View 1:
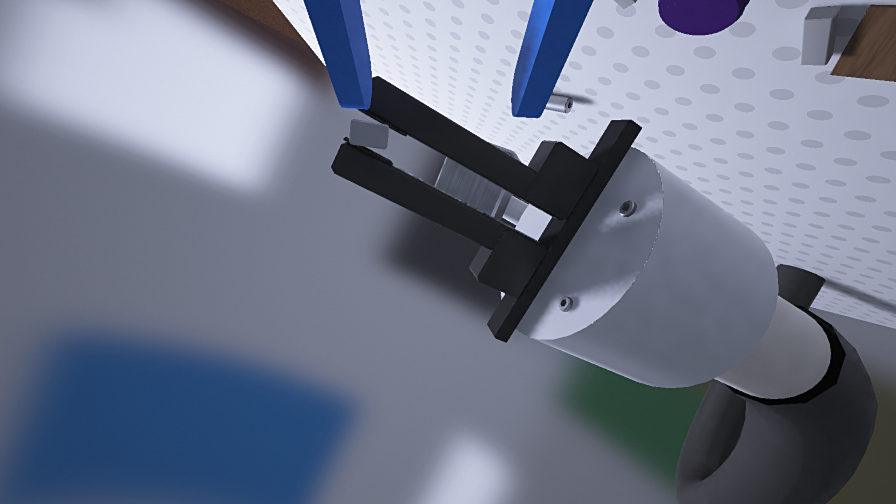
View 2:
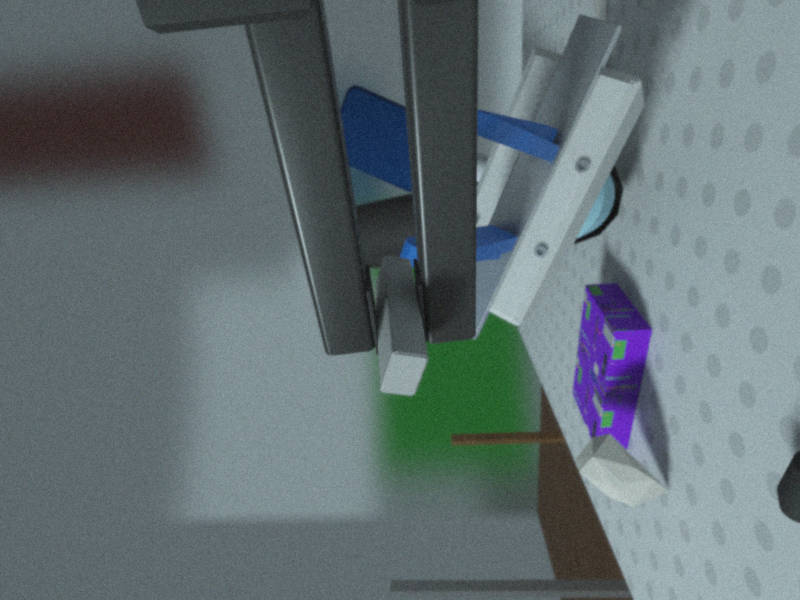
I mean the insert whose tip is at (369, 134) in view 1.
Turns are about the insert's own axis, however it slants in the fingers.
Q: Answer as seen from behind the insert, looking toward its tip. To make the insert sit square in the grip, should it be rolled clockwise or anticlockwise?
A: Anticlockwise

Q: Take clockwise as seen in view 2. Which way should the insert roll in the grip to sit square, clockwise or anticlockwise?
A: Anticlockwise

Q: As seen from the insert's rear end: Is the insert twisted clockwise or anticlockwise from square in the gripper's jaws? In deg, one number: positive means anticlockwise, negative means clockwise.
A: -19

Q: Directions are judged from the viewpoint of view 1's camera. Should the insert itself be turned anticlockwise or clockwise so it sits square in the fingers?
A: Clockwise
